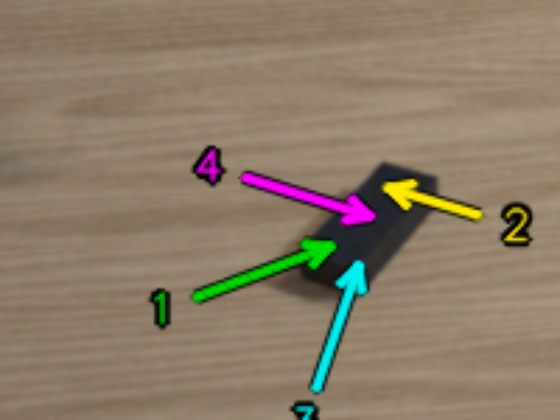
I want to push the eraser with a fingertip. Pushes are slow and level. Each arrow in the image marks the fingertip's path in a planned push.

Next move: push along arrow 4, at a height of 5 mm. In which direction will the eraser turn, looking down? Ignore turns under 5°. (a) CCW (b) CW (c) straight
b
